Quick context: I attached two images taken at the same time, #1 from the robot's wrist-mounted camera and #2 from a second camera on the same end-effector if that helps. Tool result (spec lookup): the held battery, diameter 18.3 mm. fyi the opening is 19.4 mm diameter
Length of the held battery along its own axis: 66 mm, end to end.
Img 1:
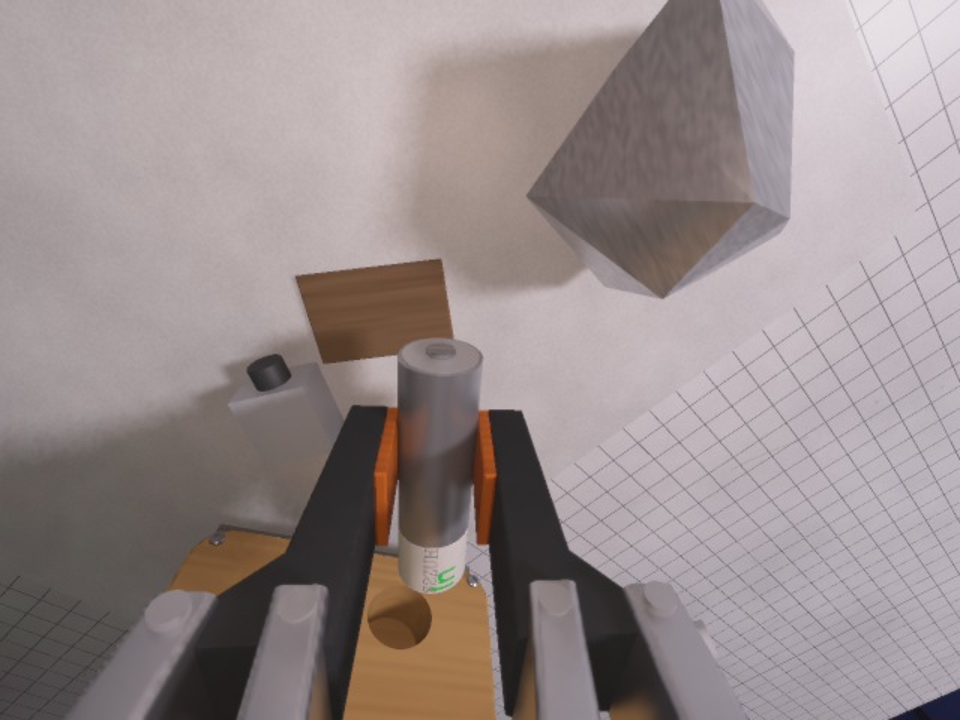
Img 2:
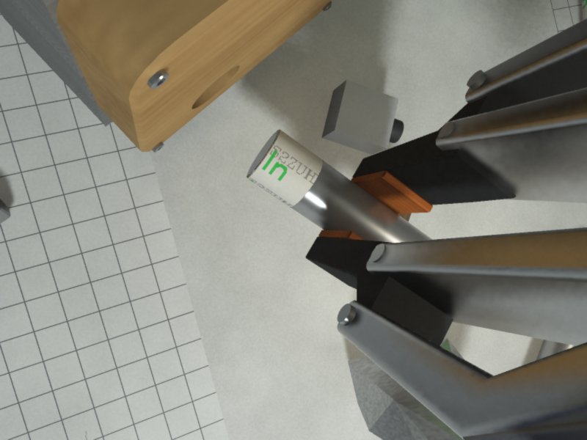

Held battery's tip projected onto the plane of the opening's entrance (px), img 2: [209, 92]

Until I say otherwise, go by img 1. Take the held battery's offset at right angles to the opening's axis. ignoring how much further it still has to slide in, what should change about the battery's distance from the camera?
make it closer
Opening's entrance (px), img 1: [400, 615]
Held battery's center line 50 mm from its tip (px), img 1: [438, 412]
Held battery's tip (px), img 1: [431, 564]
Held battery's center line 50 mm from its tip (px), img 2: [383, 237]
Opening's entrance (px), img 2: [215, 87]
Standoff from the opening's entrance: 23.9 mm

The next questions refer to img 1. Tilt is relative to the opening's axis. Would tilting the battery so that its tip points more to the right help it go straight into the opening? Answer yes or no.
no

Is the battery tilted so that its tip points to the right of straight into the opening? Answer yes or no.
yes
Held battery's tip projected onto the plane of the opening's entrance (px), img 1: [408, 616]
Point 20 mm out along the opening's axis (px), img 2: [259, 138]

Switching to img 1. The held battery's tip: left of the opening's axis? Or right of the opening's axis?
Right

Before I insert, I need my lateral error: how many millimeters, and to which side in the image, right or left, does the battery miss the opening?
2.4 mm, right
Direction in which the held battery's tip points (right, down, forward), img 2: [-0.81, -0.54, -0.25]
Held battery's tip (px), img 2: [262, 153]

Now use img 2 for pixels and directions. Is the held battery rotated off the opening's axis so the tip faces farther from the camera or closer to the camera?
Closer

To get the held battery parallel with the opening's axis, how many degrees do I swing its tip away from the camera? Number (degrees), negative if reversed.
6
